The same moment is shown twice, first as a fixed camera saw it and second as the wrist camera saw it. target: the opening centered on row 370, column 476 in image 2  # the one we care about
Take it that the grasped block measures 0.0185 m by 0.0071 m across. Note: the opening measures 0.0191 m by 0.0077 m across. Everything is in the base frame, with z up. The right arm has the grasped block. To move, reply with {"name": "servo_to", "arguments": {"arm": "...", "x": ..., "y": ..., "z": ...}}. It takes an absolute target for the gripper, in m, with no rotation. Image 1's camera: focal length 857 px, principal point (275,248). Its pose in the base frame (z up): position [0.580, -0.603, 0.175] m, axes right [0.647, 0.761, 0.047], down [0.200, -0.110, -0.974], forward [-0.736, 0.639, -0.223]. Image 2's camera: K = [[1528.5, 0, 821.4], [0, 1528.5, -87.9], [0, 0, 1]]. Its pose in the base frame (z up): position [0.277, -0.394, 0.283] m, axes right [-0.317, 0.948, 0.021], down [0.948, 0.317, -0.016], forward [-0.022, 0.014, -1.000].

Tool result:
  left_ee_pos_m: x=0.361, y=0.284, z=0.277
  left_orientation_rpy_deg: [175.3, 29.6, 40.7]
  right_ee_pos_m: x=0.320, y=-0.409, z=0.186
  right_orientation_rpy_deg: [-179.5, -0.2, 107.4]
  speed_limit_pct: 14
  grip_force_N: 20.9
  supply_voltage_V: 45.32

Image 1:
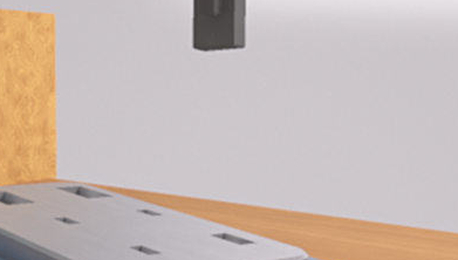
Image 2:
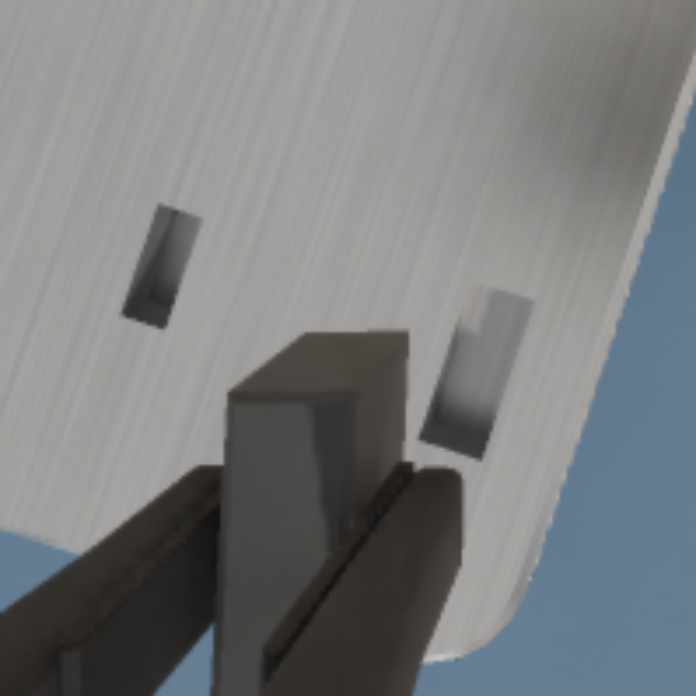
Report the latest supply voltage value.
45.32 V
